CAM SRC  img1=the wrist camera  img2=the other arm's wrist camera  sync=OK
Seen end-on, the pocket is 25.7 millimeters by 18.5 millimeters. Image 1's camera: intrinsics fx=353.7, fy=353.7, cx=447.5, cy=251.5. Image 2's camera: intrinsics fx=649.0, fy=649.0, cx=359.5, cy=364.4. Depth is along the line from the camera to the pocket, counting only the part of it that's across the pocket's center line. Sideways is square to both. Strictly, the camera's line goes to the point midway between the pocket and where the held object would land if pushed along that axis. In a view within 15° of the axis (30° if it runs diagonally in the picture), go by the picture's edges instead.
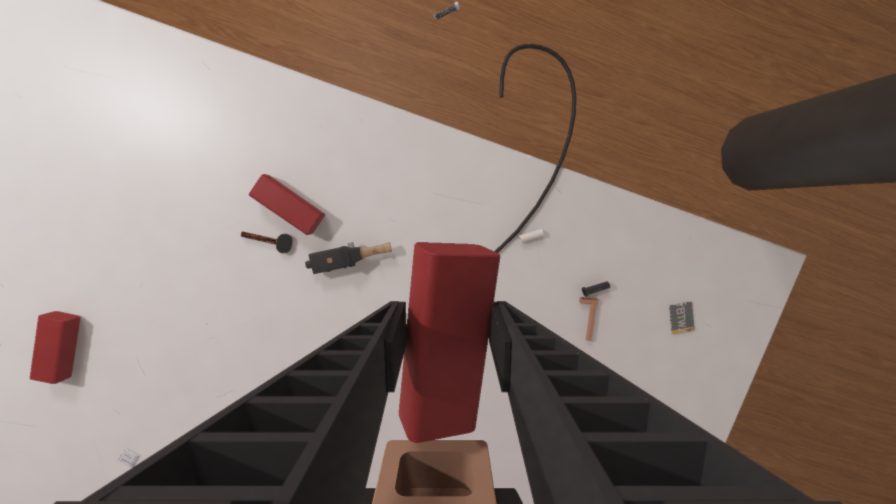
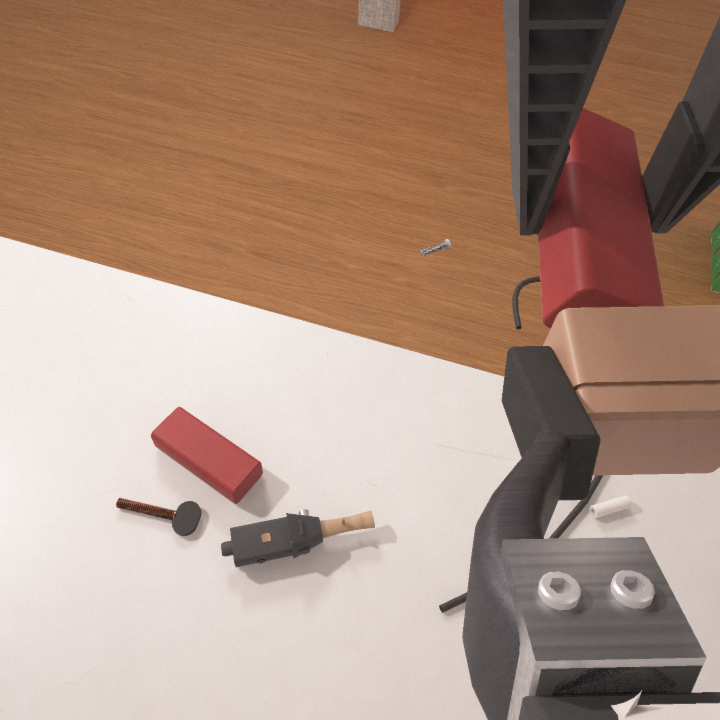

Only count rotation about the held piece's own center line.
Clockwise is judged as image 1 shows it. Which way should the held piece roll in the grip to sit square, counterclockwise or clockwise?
Clockwise
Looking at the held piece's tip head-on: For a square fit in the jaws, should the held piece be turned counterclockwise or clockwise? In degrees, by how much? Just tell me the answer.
Counterclockwise, 22°
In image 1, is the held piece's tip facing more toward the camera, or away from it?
Away
